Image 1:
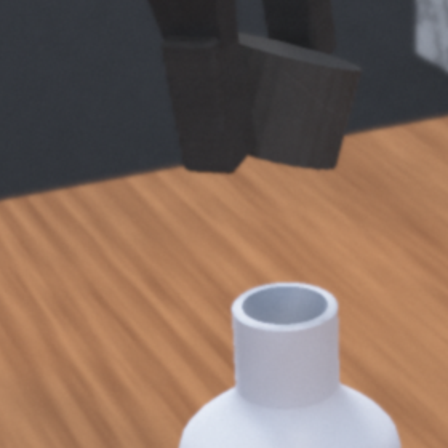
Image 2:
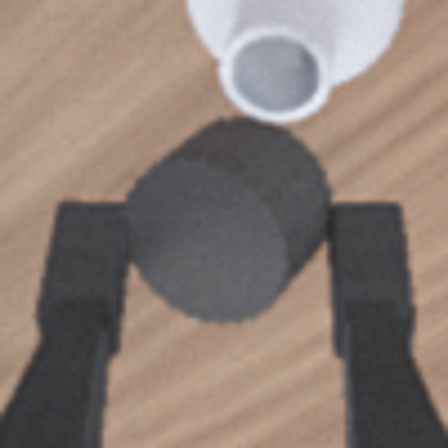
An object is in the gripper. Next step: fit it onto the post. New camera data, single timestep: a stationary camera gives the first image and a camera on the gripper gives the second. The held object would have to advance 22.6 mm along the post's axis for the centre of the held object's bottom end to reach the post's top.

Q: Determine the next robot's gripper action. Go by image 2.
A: Swing the object's rear end 19° right and 7° farther from the camera, pivoting on its leading end. Shift the object 0.7 mm left and 2.0 mm closer to the camera. Then push it straight on.
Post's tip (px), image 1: [284, 304]
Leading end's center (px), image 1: [264, 148]
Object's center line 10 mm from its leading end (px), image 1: [282, 74]
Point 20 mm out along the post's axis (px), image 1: [280, 167]
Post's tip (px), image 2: [275, 75]
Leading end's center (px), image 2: [254, 194]
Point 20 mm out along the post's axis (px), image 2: [254, 166]
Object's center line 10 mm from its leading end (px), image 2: [215, 232]
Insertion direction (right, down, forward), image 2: [0.12, -0.40, 0.91]
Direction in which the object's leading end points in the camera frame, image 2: [0.41, -0.20, 0.89]
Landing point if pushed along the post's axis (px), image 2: [277, 88]
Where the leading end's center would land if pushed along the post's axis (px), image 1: [269, 303]
